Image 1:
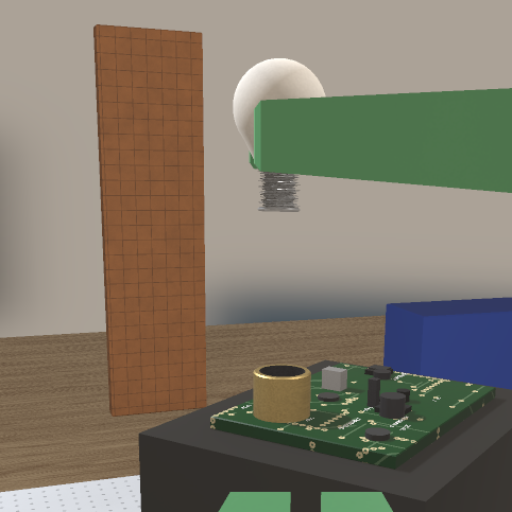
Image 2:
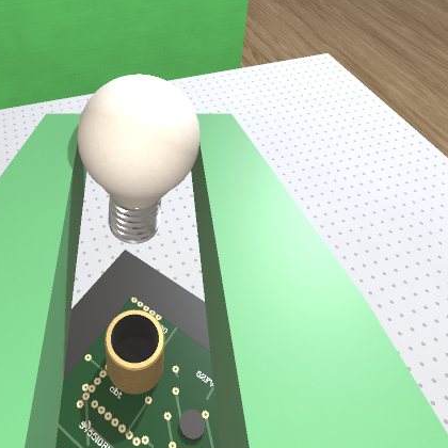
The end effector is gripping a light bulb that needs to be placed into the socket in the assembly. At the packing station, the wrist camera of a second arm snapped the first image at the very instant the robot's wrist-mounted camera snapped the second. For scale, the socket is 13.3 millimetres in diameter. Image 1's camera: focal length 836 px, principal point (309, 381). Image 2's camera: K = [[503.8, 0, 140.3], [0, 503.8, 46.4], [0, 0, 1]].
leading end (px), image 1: (278, 211)
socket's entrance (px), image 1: (282, 370)
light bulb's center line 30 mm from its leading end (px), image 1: (280, 95)
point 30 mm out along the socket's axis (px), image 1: (283, 266)
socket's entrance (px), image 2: (134, 337)
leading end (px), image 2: (133, 223)
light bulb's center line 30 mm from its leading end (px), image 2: (139, 123)
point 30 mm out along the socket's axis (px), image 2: (134, 269)
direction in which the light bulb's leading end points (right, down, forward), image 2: [-0.04, 0.85, 0.52]
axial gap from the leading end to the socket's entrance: 45 mm
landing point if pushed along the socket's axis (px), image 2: (135, 332)
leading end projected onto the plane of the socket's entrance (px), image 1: (276, 370)

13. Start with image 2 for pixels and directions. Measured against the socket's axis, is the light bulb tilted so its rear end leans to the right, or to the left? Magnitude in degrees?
right, 3°

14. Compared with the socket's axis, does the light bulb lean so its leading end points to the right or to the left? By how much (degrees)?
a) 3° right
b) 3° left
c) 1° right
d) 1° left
b

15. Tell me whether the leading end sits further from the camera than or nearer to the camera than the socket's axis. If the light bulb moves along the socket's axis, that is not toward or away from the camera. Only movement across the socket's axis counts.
further
